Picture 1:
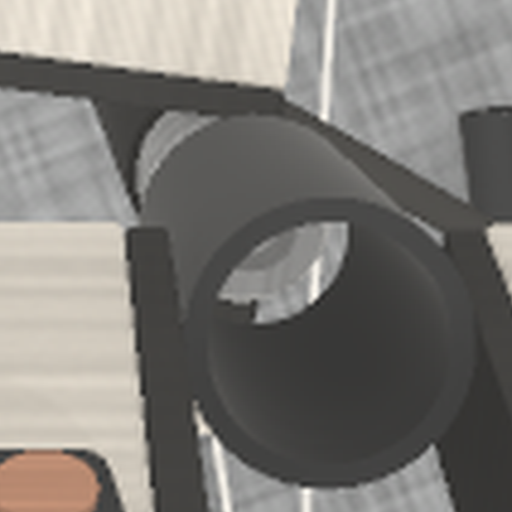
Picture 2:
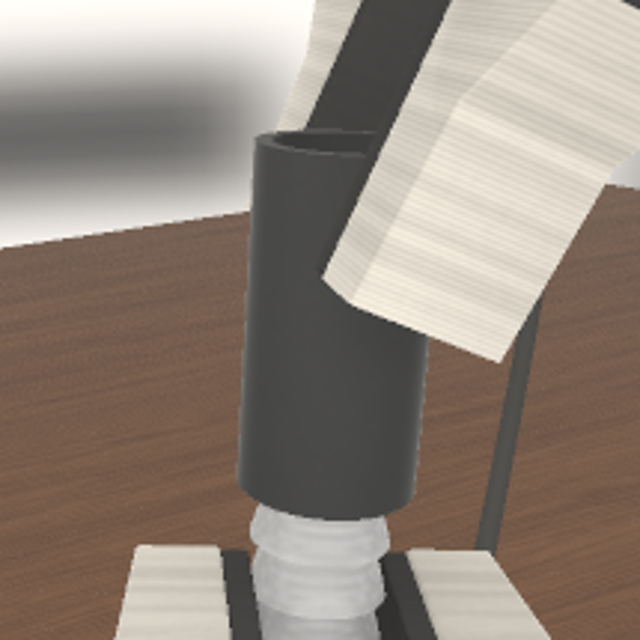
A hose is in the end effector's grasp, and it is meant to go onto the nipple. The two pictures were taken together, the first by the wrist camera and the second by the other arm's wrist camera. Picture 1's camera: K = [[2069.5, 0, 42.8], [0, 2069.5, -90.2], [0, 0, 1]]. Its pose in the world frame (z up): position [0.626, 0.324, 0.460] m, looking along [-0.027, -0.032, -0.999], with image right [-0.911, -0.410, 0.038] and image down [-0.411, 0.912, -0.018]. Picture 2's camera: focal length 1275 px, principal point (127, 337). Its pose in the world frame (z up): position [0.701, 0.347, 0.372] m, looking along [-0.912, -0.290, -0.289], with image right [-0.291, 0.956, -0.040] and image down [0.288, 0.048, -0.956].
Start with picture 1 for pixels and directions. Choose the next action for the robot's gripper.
It's lined up and straight, so guide it straight on.

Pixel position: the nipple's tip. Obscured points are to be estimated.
(251, 225)

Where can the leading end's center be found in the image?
(252, 229)

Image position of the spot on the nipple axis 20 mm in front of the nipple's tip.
(300, 298)

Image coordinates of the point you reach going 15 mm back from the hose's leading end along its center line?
(288, 281)

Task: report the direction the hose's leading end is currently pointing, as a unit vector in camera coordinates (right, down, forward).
[-0.03, -0.05, 1.00]

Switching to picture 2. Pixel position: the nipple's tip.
(322, 487)

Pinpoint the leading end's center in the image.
(324, 485)

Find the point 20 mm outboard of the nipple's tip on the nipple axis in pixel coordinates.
(339, 255)

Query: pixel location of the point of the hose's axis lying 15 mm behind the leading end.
(337, 313)

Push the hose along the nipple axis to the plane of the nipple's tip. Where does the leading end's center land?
(324, 487)

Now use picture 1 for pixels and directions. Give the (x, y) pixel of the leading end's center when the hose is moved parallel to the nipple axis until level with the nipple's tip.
(252, 228)

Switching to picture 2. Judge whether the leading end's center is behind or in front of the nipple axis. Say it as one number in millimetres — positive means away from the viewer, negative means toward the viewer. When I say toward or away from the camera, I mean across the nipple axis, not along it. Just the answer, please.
0.1

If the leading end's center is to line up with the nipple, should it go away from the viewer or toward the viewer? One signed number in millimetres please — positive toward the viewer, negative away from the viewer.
0.1
